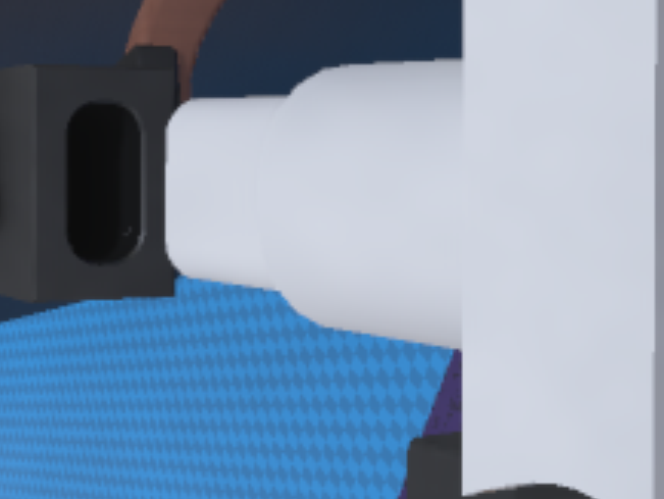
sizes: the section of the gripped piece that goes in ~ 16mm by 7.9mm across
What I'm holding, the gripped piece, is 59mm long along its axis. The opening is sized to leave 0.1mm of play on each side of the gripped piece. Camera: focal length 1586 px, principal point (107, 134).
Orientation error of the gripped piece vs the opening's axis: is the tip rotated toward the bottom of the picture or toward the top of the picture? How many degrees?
0 degrees

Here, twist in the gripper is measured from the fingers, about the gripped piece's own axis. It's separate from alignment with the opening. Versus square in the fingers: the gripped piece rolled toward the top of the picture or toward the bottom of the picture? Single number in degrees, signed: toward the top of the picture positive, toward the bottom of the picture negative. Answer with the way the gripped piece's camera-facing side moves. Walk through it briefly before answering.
Across its tip, its midline runs from (200, 273) to (201, 103)
Square in the fingers, that would run from (200, 273) to (201, 103)
So it's rolled about 0°
Answer: 0

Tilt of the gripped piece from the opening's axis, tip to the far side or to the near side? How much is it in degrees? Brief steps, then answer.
If it were straight, the gripped piece would be seen about 26° from end-on
It's seen about 35° from end-on
Its tail end leans 35 - 26 = 9° to the far side, so its tip points to the near side
Answer: 9 degrees to the near side
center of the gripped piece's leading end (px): (200, 188)
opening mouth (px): (105, 182)
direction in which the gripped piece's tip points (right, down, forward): [-0.52, 0.00, 0.86]
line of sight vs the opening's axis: 22 degrees
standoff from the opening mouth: 22.4 mm
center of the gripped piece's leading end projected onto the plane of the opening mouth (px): (106, 183)
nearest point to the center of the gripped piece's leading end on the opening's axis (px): (200, 187)
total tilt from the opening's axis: 9 degrees
